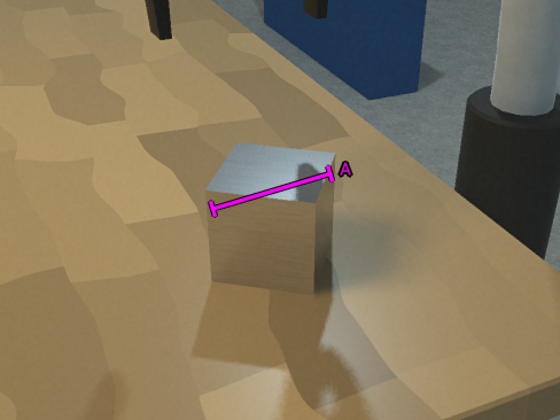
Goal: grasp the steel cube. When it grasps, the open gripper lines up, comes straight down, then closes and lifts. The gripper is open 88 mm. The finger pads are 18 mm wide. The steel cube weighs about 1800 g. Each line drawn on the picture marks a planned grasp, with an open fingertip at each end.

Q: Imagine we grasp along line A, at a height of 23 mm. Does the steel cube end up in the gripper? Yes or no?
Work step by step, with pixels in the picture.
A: Open fingertips: [212, 208] and [330, 173]
Way in: clear.
The fingers overlap it by 38 mm from their tips.
They meet a corner or a slope.
That's too steep for friction to hold.
Answer: No
